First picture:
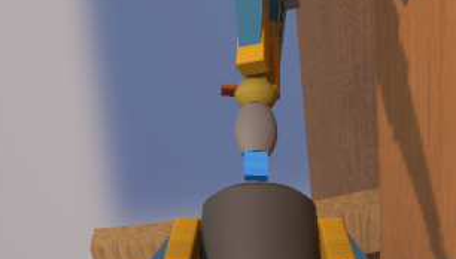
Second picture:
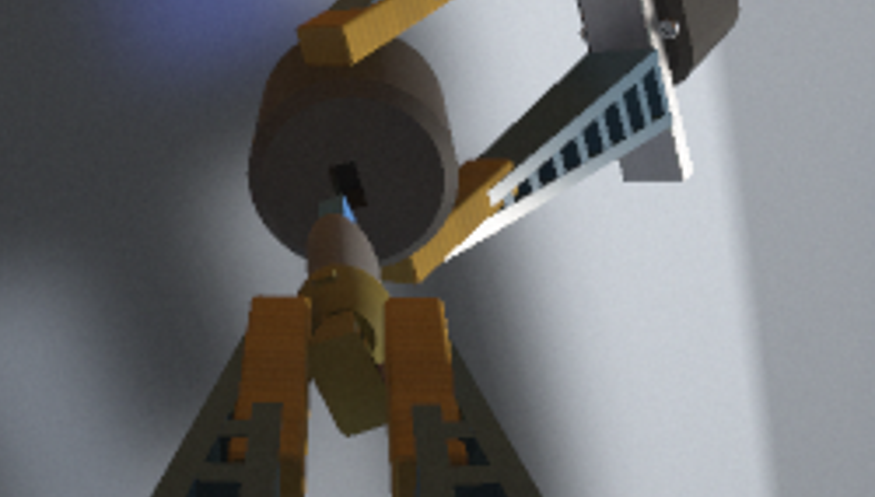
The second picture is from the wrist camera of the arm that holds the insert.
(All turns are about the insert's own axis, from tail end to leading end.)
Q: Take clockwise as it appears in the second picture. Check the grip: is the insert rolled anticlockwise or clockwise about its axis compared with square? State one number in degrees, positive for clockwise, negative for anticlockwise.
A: -22.2
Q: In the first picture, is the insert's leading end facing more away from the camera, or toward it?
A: toward
